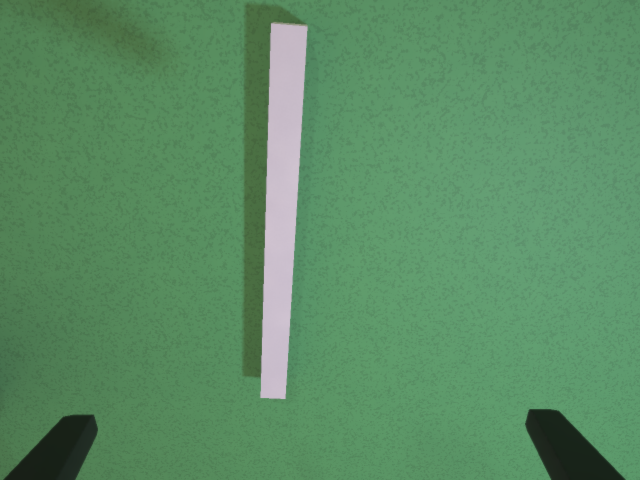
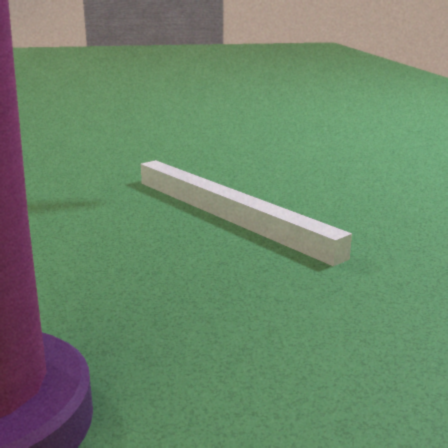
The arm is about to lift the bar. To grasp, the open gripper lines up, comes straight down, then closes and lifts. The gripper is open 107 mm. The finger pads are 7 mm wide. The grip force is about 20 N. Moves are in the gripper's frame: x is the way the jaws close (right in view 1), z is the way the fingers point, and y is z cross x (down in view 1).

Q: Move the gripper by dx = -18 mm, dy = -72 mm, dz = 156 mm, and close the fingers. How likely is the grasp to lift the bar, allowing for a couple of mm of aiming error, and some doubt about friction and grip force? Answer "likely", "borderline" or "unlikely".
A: likely

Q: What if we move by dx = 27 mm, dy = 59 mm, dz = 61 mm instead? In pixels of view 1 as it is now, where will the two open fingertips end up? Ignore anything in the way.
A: (249, 408) and (503, 405)

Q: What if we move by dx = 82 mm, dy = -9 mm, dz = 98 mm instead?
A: (378, 223) and (626, 222)

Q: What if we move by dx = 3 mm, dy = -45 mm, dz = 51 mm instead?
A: (142, 180) and (495, 179)

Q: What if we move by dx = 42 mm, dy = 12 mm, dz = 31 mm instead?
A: (275, 372) and (610, 369)

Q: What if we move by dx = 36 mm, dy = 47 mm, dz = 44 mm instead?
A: (266, 419) and (550, 416)

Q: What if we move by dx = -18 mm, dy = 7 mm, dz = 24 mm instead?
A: (72, 377) and (430, 373)
